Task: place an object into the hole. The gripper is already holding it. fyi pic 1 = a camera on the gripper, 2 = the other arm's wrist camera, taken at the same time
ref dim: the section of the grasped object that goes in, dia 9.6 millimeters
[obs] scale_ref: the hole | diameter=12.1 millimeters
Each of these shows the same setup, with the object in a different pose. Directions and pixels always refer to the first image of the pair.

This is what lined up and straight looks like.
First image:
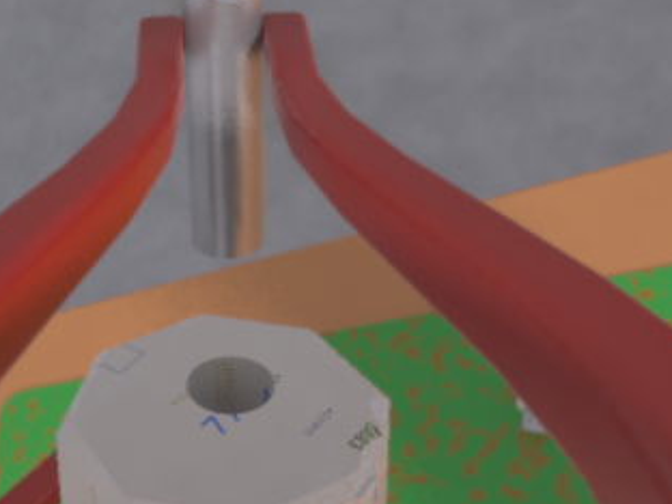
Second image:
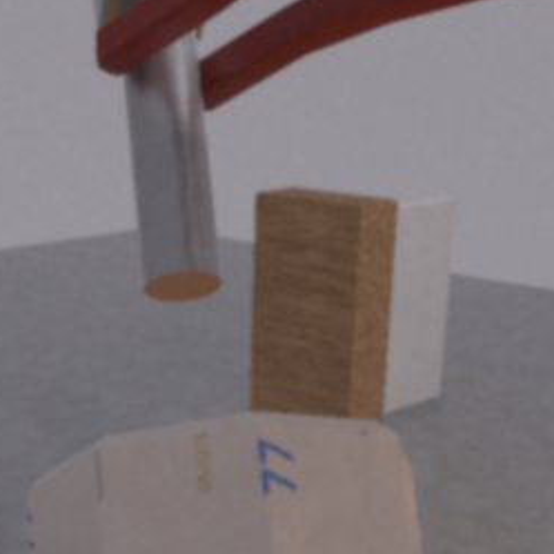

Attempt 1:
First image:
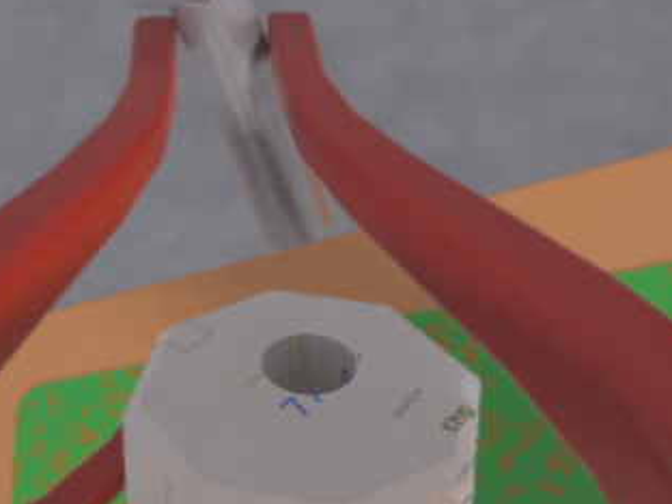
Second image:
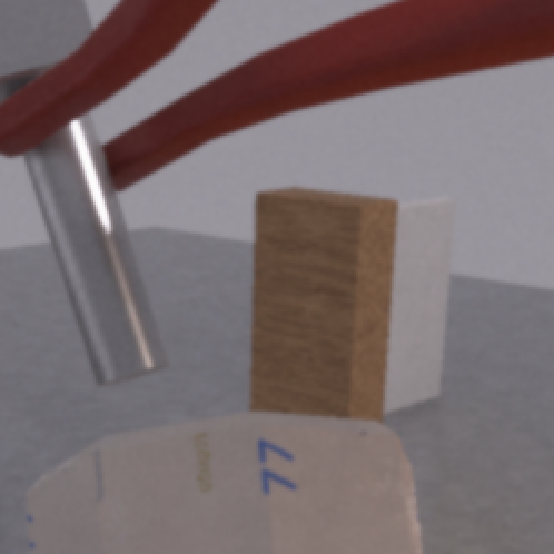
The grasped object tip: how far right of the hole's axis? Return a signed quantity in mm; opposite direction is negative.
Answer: -1.5
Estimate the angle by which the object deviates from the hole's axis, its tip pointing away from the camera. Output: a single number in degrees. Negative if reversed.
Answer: 2
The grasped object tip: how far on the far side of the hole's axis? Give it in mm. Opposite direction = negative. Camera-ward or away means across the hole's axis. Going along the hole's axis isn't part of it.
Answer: 8.9
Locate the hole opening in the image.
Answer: [308, 363]

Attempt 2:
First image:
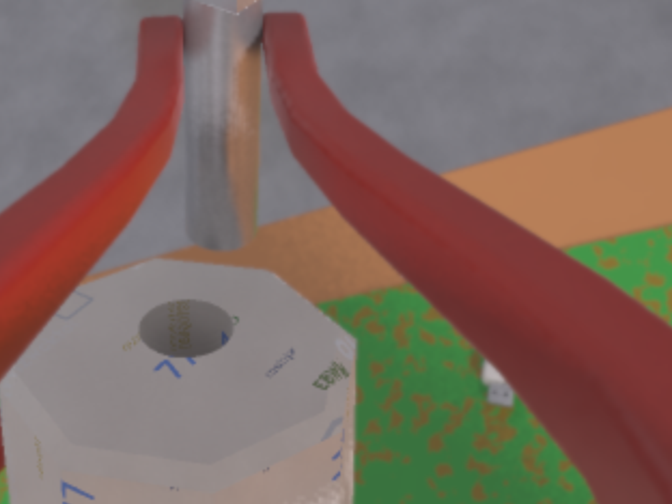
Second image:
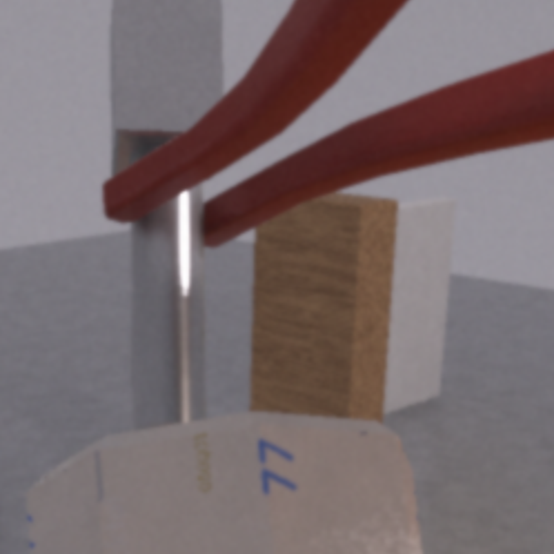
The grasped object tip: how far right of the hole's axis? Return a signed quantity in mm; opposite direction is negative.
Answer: 4.9
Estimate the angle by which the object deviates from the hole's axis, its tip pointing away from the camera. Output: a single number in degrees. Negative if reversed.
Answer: 5
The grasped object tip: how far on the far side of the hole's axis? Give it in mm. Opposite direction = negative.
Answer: 9.8
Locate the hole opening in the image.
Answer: [186, 327]

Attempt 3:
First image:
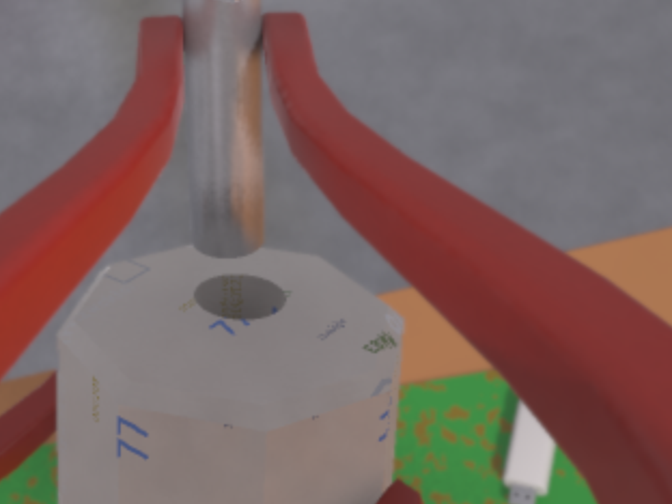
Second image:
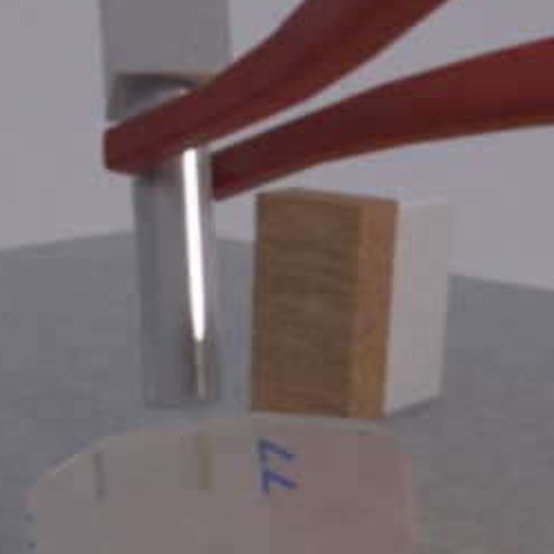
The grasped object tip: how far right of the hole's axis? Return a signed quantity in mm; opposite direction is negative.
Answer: -1.9
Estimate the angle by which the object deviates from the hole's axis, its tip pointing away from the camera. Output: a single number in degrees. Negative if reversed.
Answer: 6
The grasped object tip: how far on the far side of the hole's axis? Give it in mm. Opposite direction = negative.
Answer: -0.2
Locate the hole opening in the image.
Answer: [239, 296]

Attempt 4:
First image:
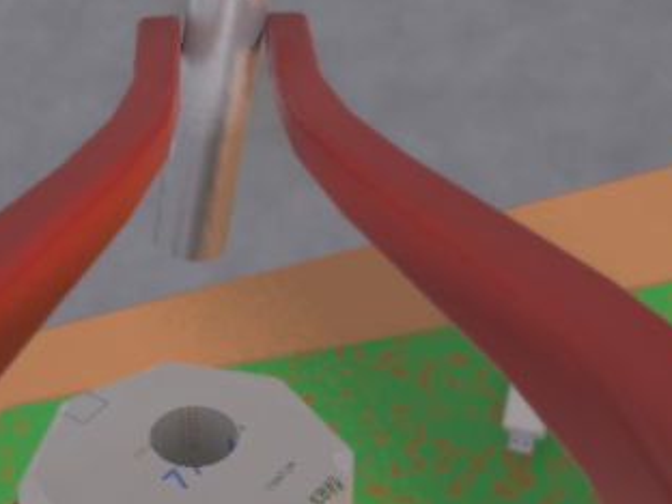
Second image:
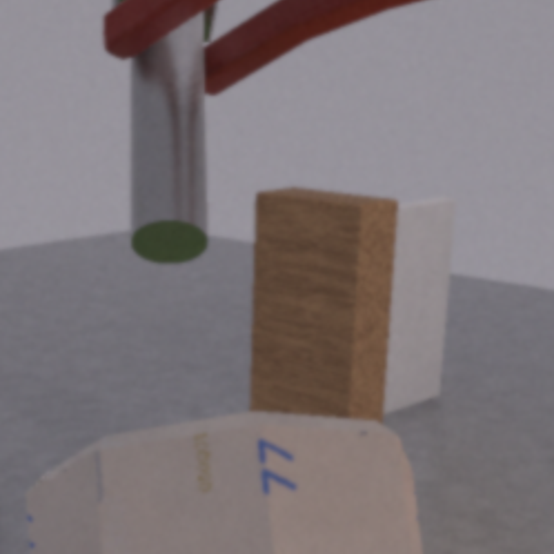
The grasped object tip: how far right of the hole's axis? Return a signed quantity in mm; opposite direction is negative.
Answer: 0.2
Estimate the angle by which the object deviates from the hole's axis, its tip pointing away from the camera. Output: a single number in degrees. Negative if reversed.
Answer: -3
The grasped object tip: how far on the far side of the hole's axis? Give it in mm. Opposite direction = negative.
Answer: 1.7
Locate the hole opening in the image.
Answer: [194, 435]

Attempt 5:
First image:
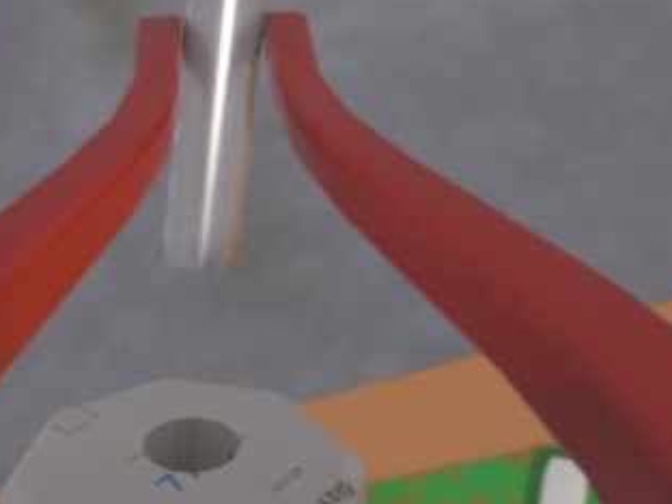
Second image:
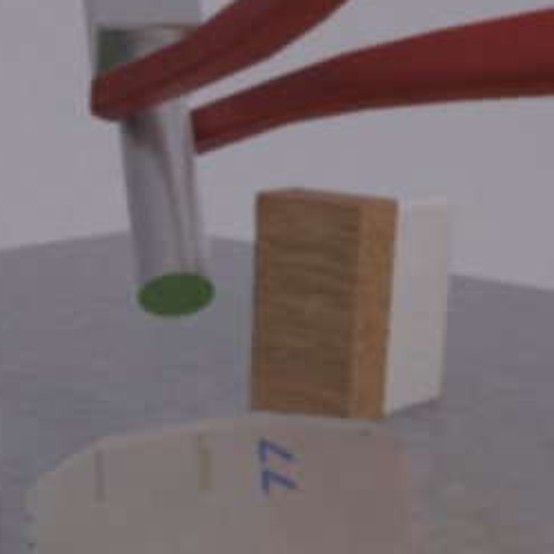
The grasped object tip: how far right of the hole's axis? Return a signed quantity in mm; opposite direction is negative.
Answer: 1.7
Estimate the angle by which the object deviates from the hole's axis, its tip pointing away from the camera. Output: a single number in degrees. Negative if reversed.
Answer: -9
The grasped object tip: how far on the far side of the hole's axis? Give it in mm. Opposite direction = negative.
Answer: 2.7
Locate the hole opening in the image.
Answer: [191, 444]
